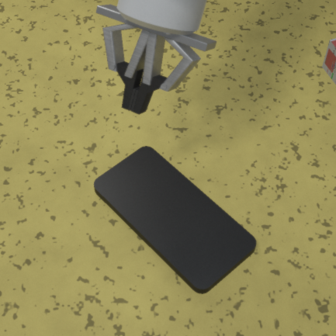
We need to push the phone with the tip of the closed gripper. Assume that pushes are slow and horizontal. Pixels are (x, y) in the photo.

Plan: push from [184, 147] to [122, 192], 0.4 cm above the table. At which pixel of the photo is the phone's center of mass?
[171, 214]

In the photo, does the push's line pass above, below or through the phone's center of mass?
Above it

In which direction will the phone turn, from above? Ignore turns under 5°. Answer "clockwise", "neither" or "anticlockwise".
anticlockwise
